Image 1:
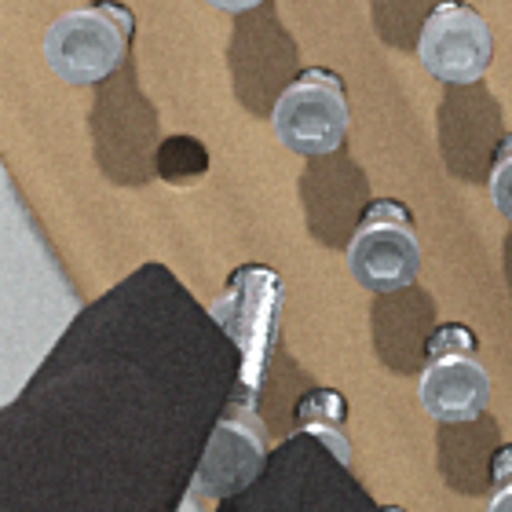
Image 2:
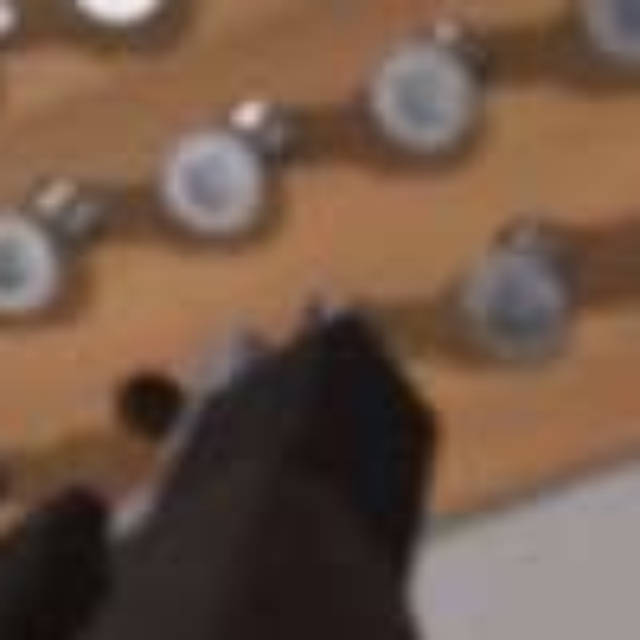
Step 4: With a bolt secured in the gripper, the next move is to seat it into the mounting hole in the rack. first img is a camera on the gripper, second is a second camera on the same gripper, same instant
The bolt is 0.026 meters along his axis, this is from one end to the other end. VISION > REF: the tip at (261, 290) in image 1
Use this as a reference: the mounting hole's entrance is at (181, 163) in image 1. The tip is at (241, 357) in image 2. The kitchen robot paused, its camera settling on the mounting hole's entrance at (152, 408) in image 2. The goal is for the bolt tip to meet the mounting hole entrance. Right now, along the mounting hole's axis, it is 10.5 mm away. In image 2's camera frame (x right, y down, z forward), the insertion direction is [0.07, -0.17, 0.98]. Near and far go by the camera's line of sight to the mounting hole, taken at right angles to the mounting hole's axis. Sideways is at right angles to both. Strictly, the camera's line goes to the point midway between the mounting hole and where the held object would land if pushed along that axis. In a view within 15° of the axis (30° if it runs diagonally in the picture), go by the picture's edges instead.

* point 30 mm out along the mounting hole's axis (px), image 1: (117, 273)
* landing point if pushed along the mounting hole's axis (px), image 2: (283, 301)
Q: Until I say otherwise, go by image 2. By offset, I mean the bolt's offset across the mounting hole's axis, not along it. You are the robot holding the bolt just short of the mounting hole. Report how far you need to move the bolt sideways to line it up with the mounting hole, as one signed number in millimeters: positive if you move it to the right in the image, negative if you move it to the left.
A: -8.7 mm
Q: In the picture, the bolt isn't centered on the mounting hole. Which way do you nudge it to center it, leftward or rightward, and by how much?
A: Leftward, 8.7 mm
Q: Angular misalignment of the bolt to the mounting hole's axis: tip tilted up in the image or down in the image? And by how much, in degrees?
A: Unclear from this view: somewhere between 29.0 degrees up and 6.0 degrees down. I'd look again from closer, or from another side.
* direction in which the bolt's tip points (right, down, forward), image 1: [-0.07, -0.31, 0.95]
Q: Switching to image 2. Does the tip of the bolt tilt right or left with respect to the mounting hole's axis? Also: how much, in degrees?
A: Hard to tell from this view: somewhere between 21.0 degrees left and 15.0 degrees right. A closer look or another angle would help.
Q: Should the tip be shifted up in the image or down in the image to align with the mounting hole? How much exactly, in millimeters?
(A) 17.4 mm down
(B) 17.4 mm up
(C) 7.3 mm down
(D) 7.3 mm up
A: C
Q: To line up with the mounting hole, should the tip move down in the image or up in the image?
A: down
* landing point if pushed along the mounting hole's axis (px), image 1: (272, 250)
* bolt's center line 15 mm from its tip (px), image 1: (238, 382)
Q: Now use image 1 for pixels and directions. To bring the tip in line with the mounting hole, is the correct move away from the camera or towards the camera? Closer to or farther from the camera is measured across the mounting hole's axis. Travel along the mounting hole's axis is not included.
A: towards
